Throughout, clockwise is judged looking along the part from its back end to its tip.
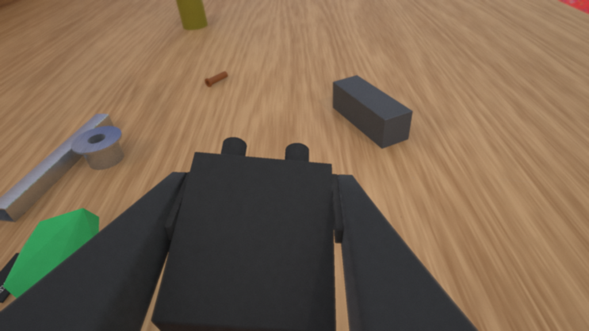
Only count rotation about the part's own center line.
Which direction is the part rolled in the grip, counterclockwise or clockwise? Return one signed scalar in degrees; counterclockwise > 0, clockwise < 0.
-6
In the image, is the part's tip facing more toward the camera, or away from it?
away
